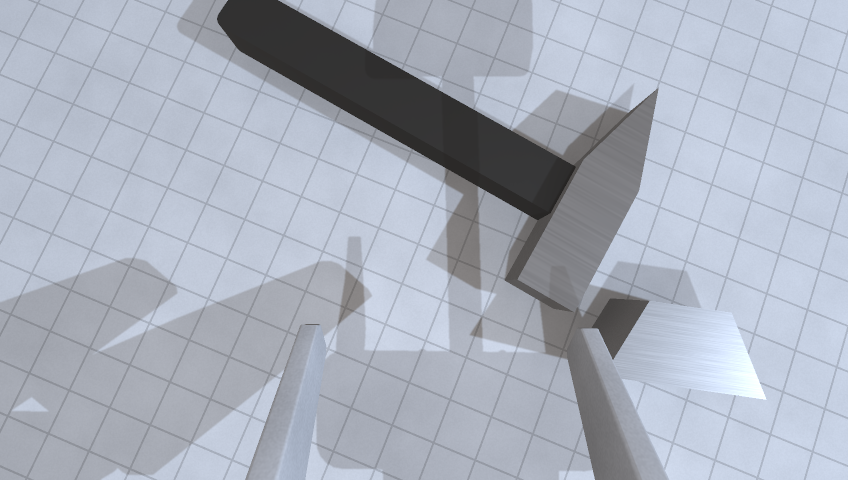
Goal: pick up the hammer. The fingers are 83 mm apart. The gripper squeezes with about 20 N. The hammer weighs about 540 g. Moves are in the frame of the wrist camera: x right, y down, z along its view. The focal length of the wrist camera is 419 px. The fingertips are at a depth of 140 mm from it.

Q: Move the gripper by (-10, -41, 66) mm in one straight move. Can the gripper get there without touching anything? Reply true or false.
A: false

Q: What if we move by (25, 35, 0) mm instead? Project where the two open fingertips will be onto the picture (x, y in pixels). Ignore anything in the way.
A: (398, 439) and (645, 442)

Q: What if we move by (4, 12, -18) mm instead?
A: (322, 392) and (607, 395)
